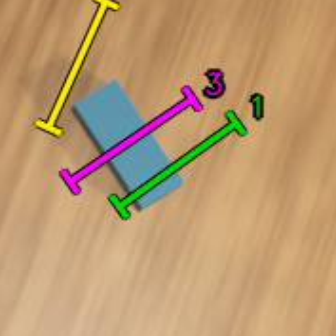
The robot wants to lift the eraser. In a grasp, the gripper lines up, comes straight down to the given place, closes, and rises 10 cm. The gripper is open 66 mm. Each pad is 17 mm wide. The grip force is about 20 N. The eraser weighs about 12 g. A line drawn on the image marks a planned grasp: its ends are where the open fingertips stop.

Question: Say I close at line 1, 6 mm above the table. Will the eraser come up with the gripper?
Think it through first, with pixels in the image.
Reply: Open fingertips: (119, 206) and (236, 123)
Way in: clear.
The fingers overlap it by 6 mm from their tips.
Width at the pads: 24 mm
Once gripped, the pads press on it about 5° from head-on.
Weight: about 12 g
Center of mass: (126, 145), 22 mm horizontally from the middle of where it's gripped
The pads can hold that.
Answer: Yes
